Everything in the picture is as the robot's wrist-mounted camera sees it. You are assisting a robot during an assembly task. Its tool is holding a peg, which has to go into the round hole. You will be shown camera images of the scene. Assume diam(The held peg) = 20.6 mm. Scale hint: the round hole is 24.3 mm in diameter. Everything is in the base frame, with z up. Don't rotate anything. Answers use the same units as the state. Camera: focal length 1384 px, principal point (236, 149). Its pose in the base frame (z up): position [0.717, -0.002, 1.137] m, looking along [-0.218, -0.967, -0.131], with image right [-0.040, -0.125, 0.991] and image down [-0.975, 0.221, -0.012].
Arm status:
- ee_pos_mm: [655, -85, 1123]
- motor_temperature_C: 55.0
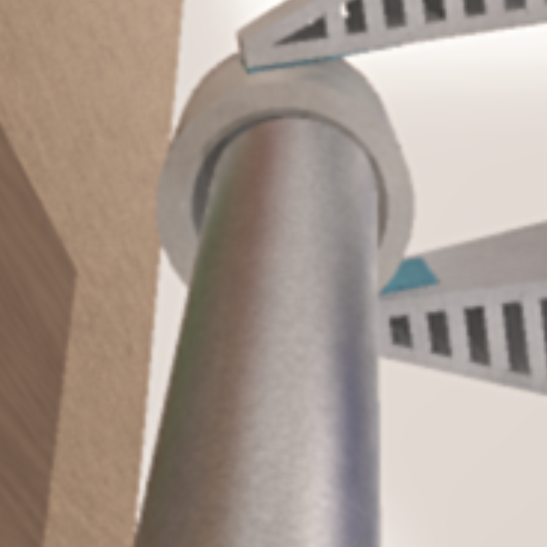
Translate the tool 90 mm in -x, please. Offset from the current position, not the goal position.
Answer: [-90, 0, 0]
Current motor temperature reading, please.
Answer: 55.0 C
